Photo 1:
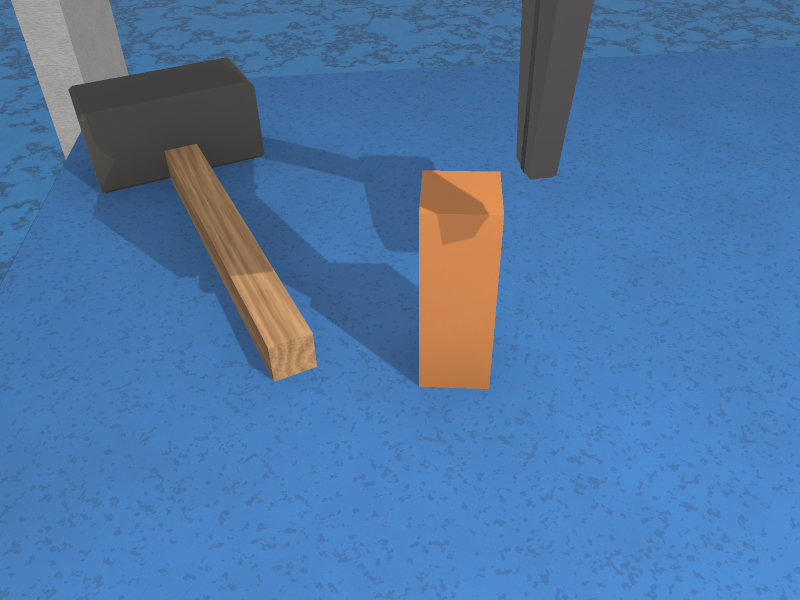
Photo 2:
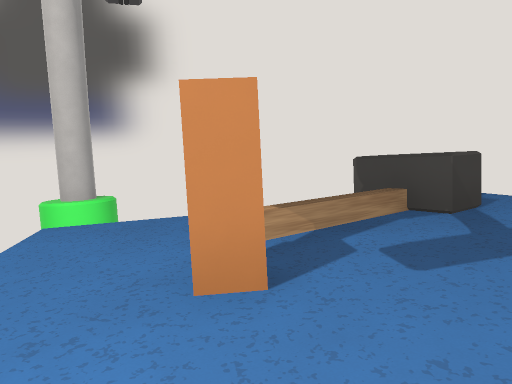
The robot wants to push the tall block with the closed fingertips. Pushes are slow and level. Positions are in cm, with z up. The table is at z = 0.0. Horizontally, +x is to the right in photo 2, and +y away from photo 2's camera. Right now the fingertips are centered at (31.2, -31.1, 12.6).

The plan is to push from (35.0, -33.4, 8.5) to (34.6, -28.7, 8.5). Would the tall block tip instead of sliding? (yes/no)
yes
